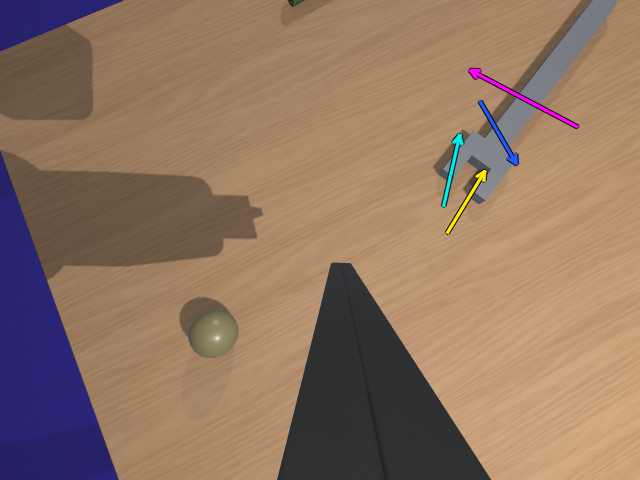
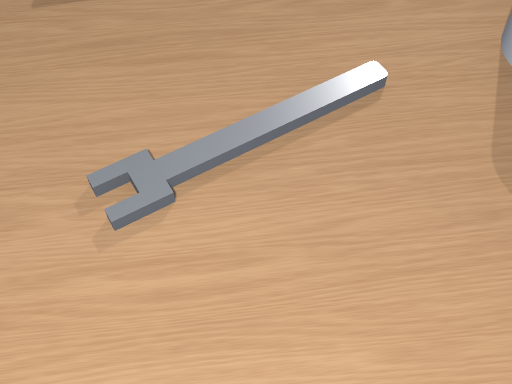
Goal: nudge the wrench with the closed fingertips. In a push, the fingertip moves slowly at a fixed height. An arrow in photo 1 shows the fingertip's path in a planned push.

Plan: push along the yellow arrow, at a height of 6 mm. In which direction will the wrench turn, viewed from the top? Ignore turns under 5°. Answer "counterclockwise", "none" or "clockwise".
none

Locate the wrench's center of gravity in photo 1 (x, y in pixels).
(529, 98)
